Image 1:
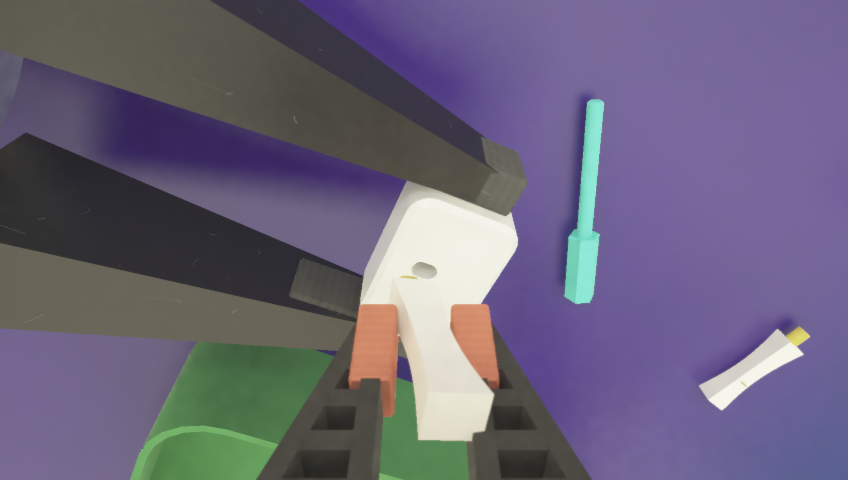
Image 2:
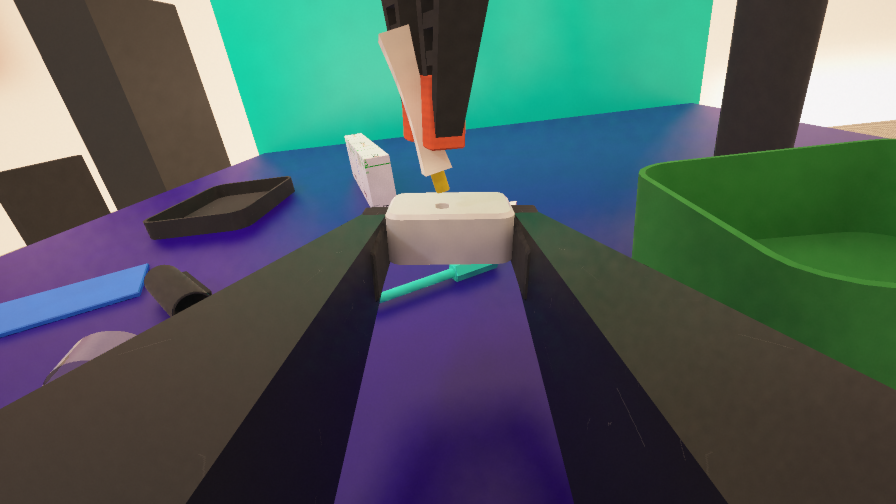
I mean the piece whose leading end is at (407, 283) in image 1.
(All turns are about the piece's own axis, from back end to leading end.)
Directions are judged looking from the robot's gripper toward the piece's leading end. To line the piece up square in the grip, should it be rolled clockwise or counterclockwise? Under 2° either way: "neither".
counterclockwise
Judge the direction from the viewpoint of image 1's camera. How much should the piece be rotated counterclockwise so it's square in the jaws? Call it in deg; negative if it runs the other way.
10.6
